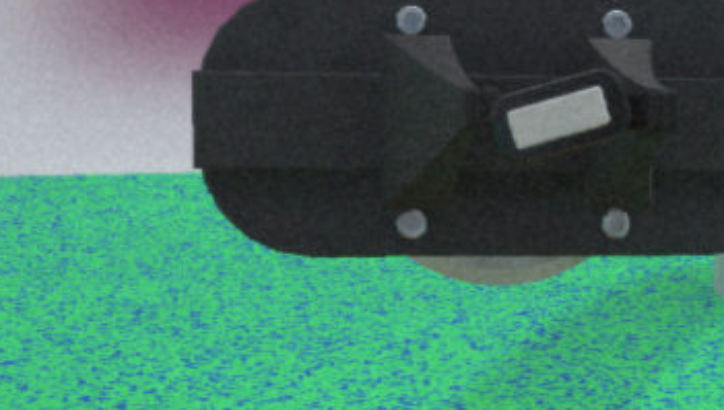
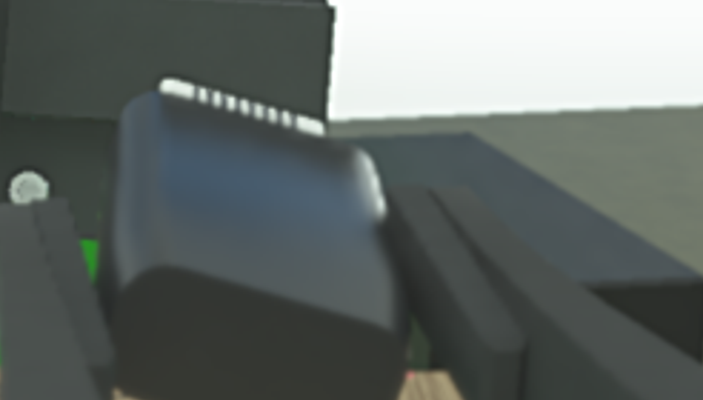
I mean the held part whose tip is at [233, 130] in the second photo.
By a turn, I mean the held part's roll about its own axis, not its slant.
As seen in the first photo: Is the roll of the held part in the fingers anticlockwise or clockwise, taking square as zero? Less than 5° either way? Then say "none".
Anticlockwise
